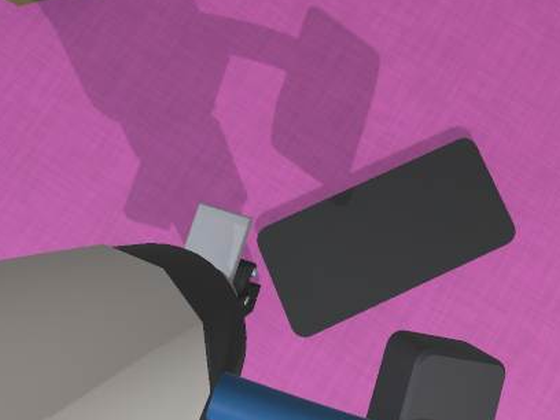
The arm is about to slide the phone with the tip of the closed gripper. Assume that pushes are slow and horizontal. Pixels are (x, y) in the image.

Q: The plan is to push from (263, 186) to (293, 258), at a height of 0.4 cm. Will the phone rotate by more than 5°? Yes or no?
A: Yes
